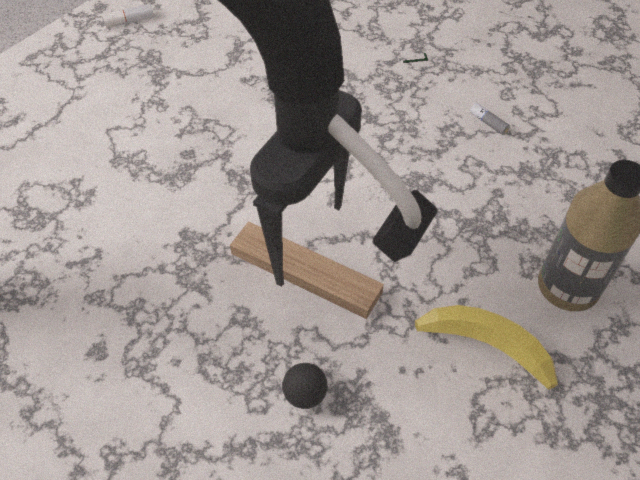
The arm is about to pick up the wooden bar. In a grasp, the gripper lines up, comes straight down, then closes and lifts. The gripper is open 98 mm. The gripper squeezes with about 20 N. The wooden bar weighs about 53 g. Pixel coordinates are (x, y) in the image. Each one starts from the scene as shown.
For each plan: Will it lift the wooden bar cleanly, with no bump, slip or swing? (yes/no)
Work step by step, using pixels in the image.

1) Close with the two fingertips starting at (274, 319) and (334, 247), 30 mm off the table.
Way in: clear.
Between the pads: nothing. They close 14 mm short of it.
Answer: no

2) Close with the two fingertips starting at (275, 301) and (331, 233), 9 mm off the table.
Way in: clear.
The fingers overlap it by 8 mm from their tips.
Width at the pads: 34 mm
Once gripped, the pads press on it about 5° from head-on.
Weight: about 53 g
Center of mass: (305, 268), 2 mm horizontally from the middle of where it's gripped
The pads can hold that.
Answer: yes
